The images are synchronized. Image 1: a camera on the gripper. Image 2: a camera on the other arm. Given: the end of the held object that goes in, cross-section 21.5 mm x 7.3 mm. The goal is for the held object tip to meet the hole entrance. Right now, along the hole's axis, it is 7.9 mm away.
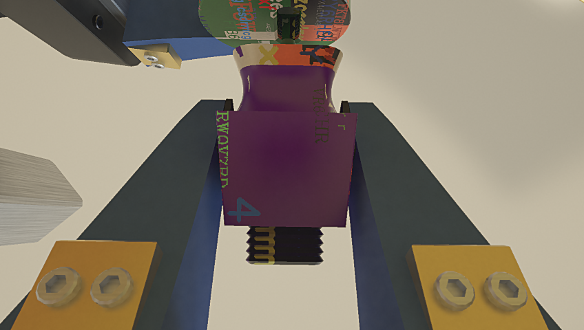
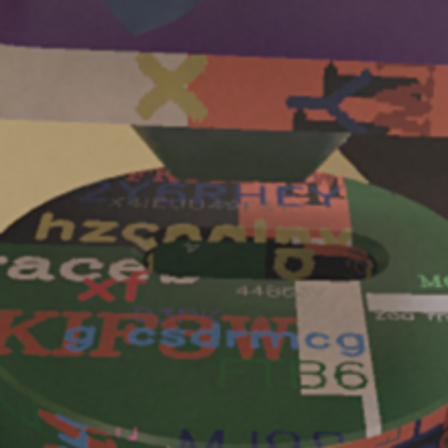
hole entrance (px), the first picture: (288, 27)
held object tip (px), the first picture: (288, 47)
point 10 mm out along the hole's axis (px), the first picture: (288, 56)
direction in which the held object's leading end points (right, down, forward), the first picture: [0.01, -0.99, 0.11]
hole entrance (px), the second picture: (261, 253)
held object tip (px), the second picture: (239, 171)
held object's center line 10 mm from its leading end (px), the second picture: (242, 52)
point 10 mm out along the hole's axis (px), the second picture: (264, 148)
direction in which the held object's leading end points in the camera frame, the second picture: [-0.04, 0.74, 0.67]
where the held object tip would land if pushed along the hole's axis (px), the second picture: (238, 253)
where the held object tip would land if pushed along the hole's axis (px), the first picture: (288, 24)

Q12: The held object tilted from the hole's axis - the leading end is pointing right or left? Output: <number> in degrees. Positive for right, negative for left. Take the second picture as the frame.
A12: 0

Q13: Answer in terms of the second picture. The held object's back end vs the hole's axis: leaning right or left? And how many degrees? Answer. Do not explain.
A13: 0°

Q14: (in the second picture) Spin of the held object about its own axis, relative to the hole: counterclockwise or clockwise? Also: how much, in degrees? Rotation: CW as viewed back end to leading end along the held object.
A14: 0°
